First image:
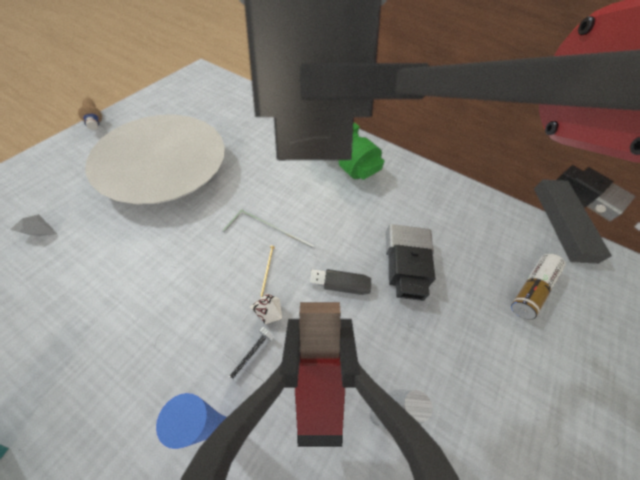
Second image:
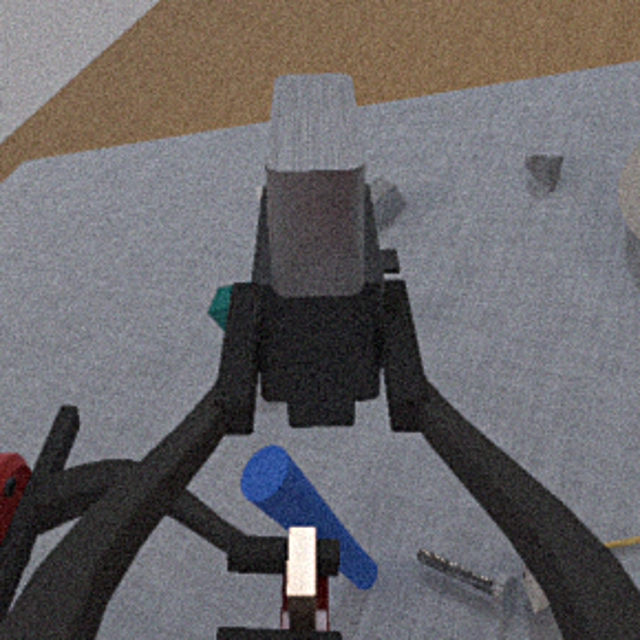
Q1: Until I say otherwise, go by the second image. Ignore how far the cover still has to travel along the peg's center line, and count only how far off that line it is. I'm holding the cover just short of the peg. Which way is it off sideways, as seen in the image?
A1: Right.
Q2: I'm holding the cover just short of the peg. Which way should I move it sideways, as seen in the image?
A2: Left.
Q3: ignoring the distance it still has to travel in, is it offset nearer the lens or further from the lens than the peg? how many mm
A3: further from the lens, 1.6 mm
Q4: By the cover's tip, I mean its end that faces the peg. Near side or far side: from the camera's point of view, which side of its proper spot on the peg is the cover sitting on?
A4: Far side
